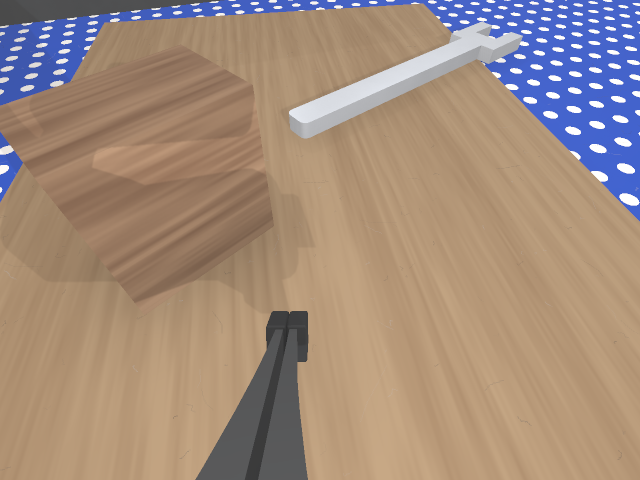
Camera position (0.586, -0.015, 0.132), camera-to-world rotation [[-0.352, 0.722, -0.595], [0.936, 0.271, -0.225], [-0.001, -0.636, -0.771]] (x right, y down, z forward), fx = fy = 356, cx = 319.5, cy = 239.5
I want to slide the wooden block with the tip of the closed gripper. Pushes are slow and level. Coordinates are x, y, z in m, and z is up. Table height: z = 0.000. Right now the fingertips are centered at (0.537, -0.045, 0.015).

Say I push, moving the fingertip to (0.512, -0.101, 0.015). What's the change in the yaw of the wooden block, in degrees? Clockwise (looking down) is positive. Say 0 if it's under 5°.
0

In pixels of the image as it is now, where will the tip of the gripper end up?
(194, 233)

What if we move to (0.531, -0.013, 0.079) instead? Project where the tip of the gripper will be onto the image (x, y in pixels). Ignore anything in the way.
(423, 212)
